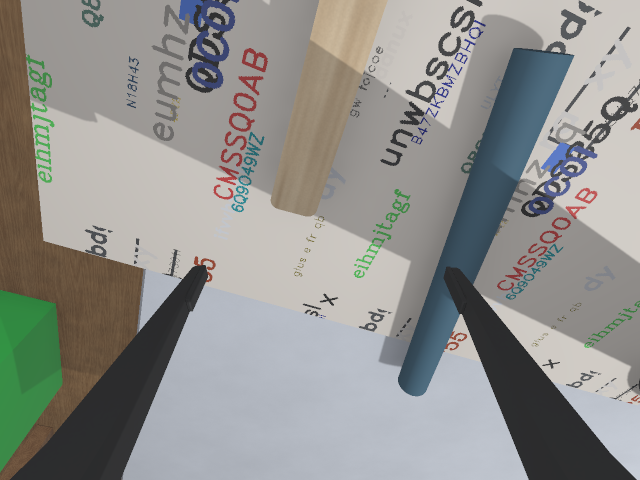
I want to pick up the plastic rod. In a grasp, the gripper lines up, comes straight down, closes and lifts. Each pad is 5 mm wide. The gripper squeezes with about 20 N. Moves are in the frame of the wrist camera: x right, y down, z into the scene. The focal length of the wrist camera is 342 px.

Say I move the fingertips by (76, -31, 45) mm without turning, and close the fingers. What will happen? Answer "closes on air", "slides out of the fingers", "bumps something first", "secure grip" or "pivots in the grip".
secure grip

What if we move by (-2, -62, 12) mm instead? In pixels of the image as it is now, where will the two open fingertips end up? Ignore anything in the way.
(213, 100) and (428, 99)
